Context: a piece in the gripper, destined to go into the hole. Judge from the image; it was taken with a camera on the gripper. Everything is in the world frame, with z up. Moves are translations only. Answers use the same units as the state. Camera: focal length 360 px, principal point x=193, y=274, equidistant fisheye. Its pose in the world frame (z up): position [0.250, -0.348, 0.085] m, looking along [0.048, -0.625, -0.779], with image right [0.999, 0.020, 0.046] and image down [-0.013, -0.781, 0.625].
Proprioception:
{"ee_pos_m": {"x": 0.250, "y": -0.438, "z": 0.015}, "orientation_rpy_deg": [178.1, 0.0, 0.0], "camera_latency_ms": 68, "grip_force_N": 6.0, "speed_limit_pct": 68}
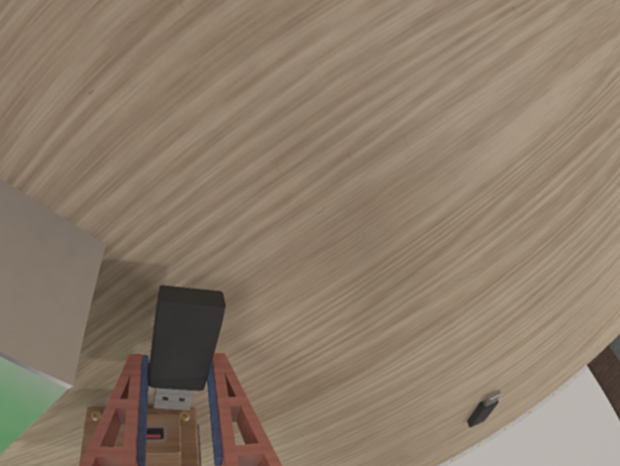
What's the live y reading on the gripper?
-0.438
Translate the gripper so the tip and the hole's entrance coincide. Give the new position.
{"x": 0.240, "y": -0.460, "z": 0.015}
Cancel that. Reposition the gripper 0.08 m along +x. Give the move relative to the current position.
{"x": 0.080, "y": 0.000, "z": 0.000}
